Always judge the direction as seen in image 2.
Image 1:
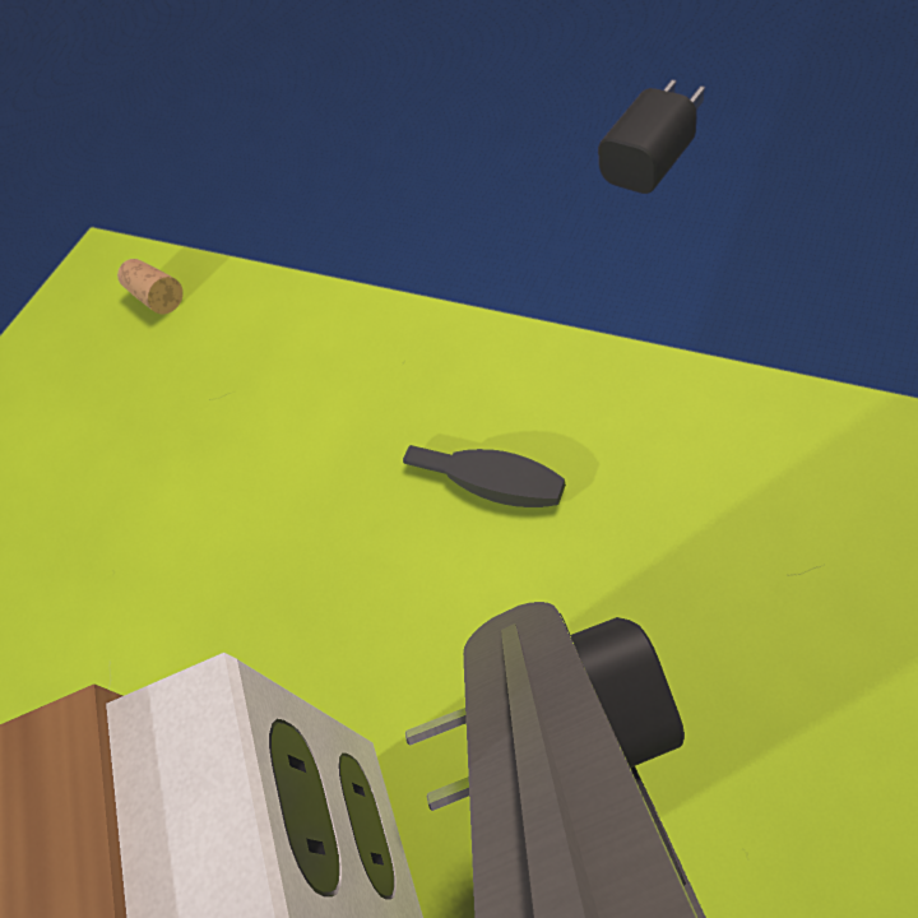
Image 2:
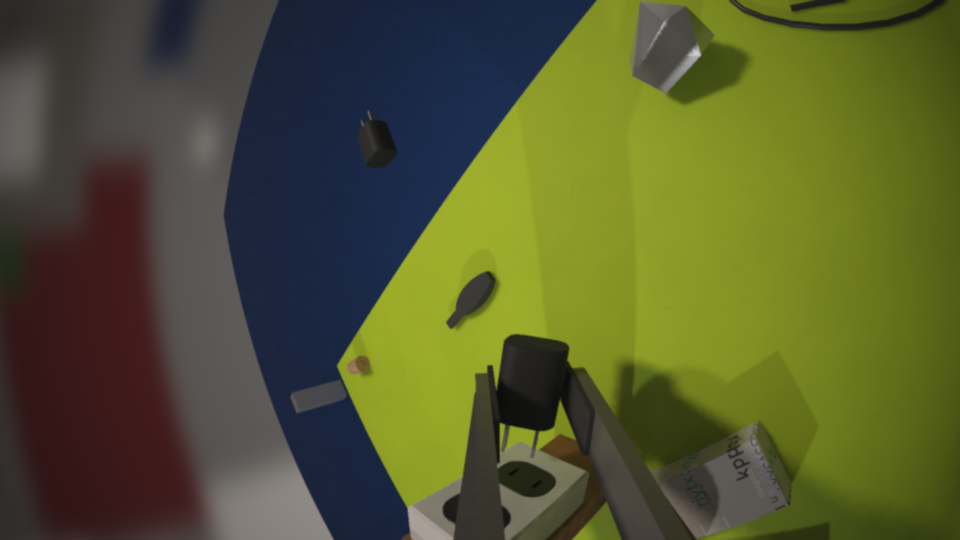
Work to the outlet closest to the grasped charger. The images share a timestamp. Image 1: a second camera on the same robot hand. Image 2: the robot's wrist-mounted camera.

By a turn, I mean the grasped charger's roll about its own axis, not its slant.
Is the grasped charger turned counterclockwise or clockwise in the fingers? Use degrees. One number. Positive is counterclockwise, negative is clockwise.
-16
